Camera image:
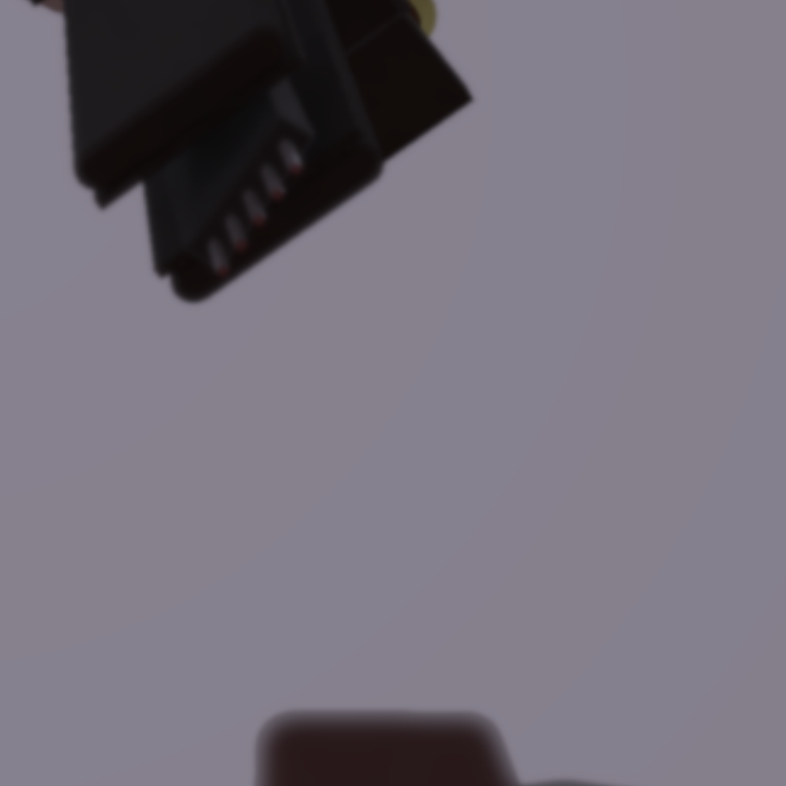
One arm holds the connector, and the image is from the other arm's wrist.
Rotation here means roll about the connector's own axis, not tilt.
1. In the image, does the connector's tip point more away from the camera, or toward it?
Toward
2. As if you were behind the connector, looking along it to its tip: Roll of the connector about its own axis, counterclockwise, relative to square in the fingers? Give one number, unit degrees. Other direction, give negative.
-18
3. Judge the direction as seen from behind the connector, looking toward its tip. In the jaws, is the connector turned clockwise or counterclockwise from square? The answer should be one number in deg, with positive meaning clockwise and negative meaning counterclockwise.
18
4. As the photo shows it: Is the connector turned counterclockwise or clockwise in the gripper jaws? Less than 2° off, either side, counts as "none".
Counterclockwise
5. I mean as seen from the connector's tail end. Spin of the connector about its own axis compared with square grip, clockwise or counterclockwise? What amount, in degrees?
Clockwise, 18°
